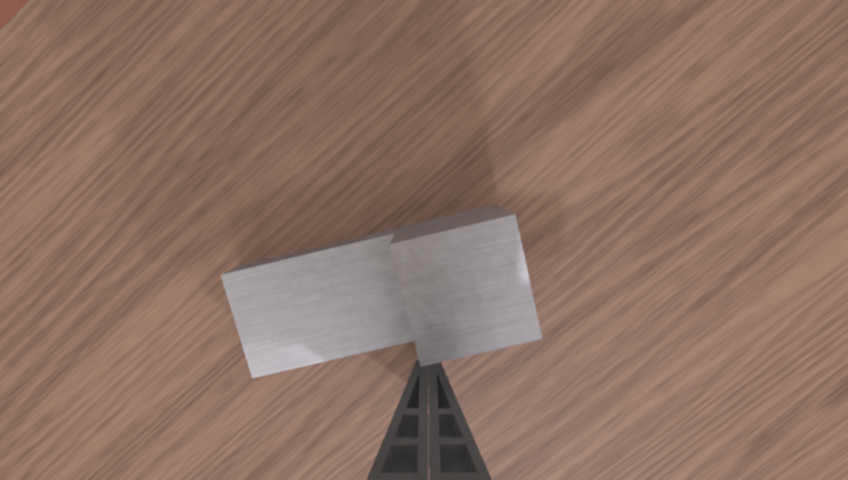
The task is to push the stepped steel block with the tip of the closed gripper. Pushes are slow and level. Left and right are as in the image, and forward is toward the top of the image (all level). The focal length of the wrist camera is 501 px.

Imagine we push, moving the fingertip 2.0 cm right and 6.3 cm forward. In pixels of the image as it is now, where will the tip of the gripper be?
(485, 206)

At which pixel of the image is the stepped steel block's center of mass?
(406, 287)

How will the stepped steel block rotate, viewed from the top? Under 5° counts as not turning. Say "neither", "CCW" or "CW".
CCW

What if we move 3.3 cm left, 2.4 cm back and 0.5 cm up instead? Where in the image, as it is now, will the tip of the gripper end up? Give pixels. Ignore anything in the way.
(336, 450)

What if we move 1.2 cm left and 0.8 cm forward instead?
(394, 359)
